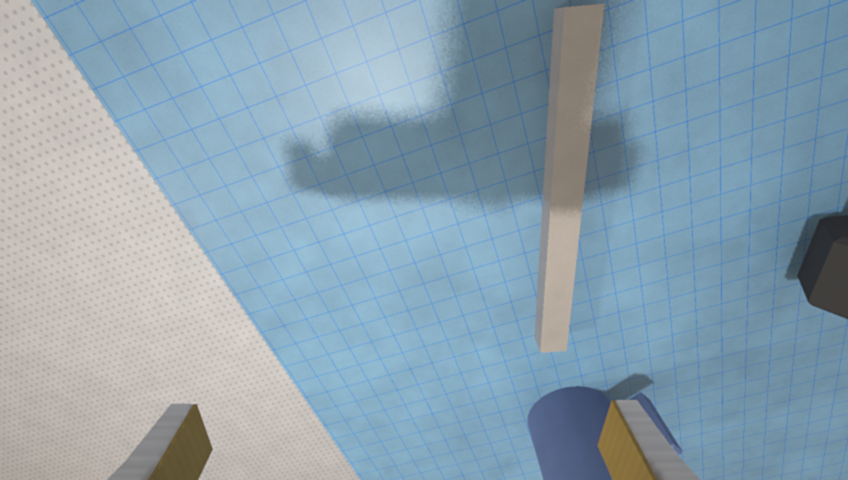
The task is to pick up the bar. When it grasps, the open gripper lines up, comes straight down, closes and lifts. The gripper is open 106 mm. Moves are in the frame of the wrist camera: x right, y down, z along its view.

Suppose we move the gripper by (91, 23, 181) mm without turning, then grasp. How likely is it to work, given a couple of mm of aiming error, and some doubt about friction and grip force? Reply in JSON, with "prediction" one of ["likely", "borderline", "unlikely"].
{"prediction": "likely"}
